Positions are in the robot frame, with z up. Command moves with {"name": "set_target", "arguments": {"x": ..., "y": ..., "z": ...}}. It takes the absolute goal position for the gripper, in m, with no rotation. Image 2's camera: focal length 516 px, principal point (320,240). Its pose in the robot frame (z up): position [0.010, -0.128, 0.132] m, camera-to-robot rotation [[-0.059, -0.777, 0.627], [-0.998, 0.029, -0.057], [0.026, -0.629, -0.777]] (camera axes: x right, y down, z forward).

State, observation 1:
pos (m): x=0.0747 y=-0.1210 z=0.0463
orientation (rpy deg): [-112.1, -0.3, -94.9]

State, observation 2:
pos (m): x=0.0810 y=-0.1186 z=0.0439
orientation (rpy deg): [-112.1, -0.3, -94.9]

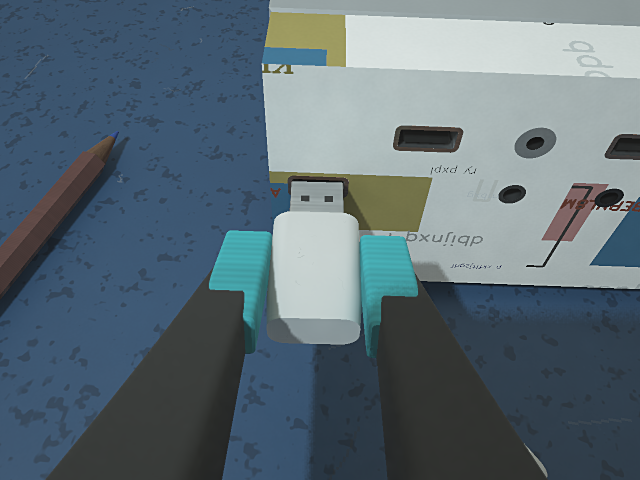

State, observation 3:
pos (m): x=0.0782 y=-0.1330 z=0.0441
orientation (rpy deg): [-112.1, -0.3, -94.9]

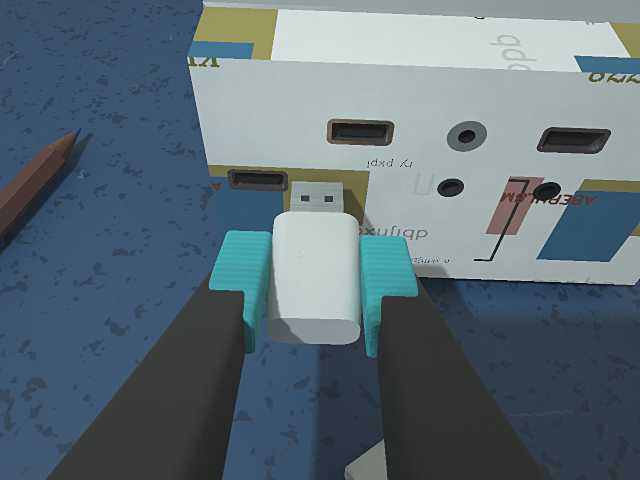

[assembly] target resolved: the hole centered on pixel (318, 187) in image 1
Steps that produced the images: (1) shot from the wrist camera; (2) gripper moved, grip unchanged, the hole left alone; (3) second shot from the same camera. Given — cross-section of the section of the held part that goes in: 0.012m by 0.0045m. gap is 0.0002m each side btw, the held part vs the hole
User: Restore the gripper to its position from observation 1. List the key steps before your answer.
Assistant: Now at x=0.0782 y=-0.1330 z=0.0441
Move by x=-0.0035 y=0.0120 z=0.0022
x: 0.0782 - 0.0035 = 0.0747
y: -0.1330 + 0.0120 = -0.1210
z: 0.0441 + 0.0022 = 0.0463
So: {"name": "set_target", "arguments": {"x": 0.0747, "y": -0.1210, "z": 0.0463}}
